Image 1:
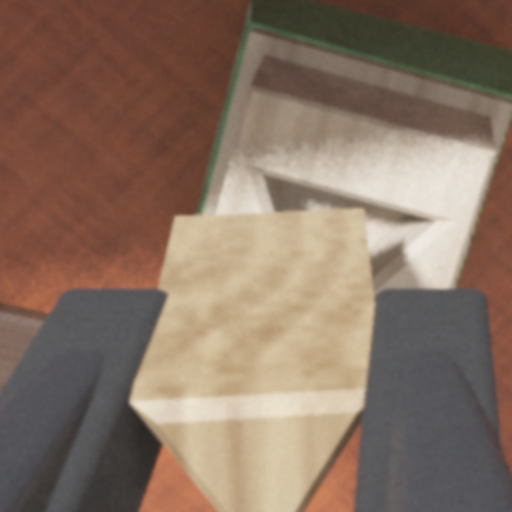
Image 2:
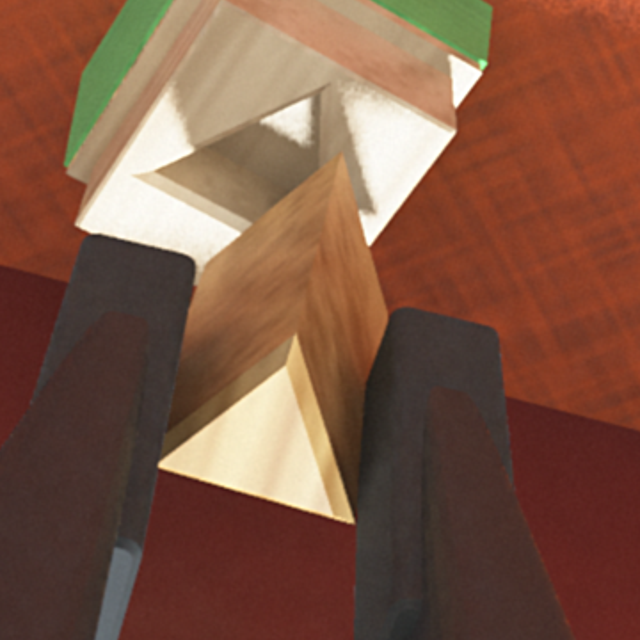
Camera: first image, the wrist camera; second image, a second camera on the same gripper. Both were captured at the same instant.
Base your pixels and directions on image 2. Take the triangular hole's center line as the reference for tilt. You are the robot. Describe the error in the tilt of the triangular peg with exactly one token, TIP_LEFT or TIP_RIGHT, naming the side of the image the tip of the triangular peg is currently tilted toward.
TIP_RIGHT
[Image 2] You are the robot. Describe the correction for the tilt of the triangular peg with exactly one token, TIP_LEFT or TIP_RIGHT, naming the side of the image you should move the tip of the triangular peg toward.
TIP_LEFT
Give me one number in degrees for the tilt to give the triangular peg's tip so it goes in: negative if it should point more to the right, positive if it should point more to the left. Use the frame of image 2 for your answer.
+5°
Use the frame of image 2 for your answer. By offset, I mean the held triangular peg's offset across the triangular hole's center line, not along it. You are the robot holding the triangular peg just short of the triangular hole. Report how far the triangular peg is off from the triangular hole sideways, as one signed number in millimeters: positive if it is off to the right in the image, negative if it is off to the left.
+5.3 mm
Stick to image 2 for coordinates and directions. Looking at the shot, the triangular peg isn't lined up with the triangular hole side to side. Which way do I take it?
Left
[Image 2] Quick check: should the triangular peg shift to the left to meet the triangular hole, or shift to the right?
It should shift to the left.
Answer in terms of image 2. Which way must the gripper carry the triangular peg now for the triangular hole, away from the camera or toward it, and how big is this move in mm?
Toward the camera, 2.5 mm.
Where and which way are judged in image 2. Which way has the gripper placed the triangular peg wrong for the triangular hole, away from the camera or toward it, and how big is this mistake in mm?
Away from the camera, 2.5 mm.
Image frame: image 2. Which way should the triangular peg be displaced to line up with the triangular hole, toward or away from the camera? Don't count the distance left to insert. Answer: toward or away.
toward
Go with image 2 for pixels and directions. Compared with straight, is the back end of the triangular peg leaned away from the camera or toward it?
Toward the camera
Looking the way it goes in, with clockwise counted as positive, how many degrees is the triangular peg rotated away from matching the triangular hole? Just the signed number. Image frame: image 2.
-16
